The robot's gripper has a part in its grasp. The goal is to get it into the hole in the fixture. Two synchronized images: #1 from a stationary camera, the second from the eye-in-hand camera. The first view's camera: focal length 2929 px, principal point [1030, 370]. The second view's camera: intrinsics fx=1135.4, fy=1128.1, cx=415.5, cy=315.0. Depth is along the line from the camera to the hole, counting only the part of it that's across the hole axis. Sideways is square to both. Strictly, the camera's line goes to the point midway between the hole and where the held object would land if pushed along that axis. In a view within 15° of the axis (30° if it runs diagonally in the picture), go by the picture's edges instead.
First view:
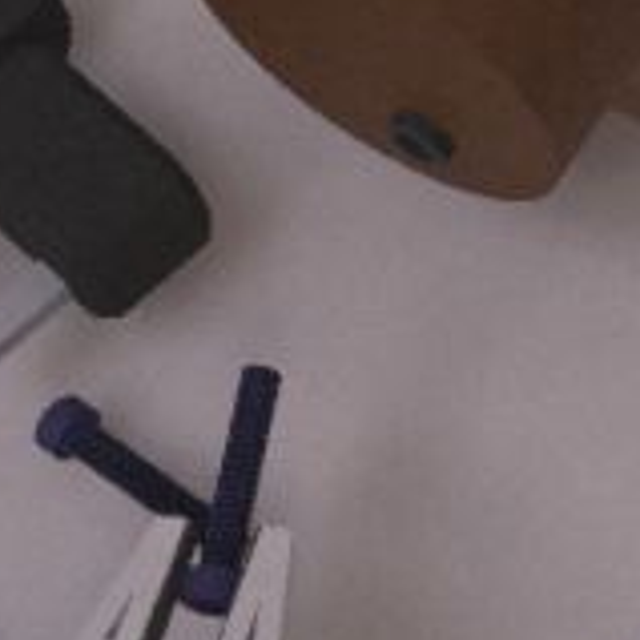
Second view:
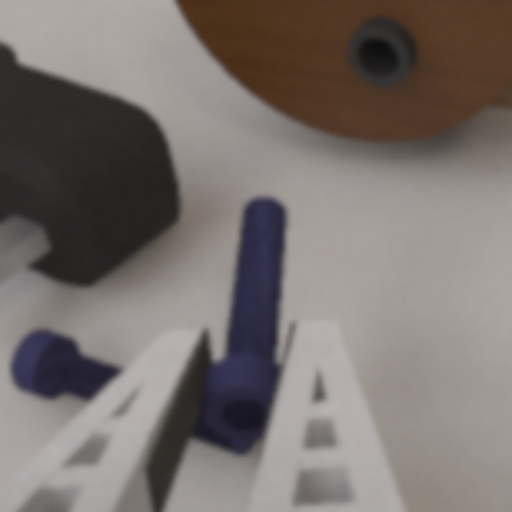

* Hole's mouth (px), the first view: [414, 147]
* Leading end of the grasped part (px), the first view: [262, 372]
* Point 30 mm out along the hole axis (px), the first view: [303, 307]
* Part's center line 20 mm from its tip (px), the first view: [234, 500]
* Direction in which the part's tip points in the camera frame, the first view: [0.10, -0.91, 0.40]
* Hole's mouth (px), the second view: [378, 57]
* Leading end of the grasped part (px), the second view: [265, 213]
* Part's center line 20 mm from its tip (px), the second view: [254, 314]
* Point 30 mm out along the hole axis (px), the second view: [298, 161]
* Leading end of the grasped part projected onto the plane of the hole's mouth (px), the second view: [380, 61]
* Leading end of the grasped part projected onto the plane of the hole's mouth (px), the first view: [416, 150]
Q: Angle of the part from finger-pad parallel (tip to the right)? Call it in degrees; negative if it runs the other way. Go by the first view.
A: 0
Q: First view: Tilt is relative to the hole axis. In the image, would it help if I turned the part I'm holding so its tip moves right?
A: Yes
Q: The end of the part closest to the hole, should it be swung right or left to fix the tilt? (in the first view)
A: It should be swung right.
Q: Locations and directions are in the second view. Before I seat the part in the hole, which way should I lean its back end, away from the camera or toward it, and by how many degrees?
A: Away from the camera, by 13 degrees.
